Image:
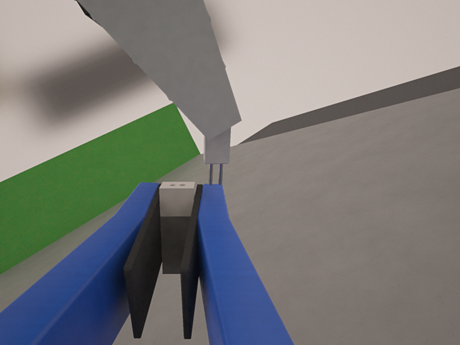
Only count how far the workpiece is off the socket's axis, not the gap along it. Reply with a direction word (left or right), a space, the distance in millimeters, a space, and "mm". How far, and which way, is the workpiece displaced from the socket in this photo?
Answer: right 10 mm

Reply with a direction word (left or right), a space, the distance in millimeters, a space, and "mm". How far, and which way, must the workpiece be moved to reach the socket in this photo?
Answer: left 10 mm

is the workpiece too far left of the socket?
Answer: no

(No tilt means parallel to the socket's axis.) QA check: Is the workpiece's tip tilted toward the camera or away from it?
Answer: The tip is tilted 12° away from the camera.
